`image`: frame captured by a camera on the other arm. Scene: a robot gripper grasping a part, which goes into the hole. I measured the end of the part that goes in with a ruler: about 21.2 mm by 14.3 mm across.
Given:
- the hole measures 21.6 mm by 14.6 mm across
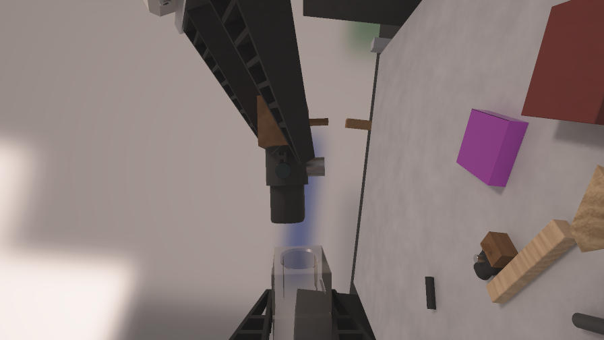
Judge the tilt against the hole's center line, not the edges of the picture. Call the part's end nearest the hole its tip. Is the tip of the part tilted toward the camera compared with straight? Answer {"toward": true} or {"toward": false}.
{"toward": true}

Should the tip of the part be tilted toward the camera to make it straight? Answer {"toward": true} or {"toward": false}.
{"toward": false}

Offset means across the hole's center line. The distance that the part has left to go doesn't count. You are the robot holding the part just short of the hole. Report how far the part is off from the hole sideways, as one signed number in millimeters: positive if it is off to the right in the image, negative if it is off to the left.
-4.5 mm

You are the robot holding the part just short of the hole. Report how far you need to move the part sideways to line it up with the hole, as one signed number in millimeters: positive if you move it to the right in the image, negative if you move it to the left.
+4.5 mm

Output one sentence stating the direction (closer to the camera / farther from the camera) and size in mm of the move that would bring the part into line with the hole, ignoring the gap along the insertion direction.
Move it 2.9 mm closer to the camera.

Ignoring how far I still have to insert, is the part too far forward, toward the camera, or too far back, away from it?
It's too far back.
